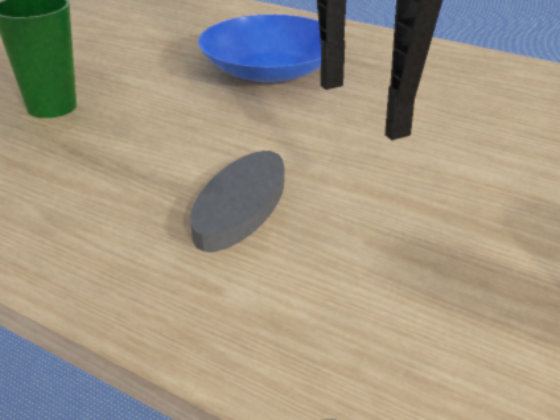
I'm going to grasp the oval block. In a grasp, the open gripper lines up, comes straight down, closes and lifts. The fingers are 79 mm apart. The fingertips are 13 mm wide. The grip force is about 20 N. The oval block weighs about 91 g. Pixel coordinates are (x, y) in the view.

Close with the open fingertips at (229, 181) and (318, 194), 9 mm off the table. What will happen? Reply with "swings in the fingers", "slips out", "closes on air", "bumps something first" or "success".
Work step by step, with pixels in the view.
Way in: a finger hits the oval block at (216, 178).
Answer: bumps something first
